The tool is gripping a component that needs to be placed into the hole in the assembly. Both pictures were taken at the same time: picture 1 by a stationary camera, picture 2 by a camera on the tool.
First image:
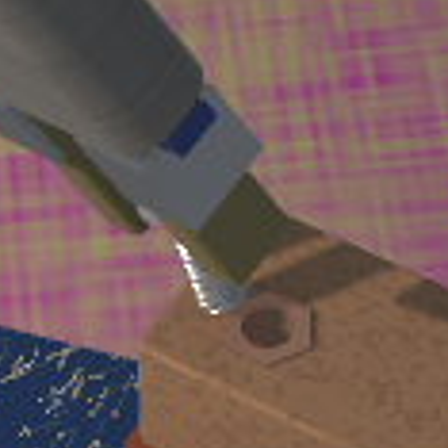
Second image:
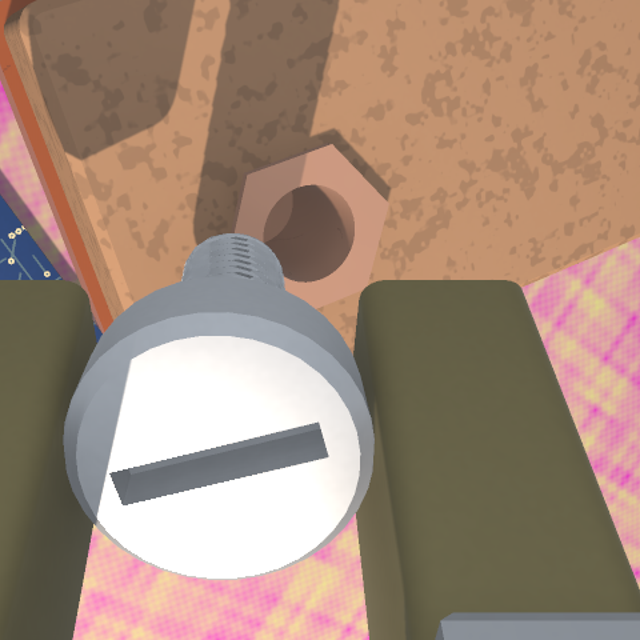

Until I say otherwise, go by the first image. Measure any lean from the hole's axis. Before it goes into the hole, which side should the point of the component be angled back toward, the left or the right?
It should be angled back toward the left.

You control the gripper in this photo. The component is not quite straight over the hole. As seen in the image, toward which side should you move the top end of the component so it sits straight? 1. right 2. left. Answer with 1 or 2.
1

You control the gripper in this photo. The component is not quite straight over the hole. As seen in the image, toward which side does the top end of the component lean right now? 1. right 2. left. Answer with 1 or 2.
2

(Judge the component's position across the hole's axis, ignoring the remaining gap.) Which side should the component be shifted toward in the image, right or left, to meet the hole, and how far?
Right, 10 mm

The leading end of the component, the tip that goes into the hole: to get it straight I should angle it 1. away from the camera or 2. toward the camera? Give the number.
1

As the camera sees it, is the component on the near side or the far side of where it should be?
the far side

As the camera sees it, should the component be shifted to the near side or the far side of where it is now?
the near side
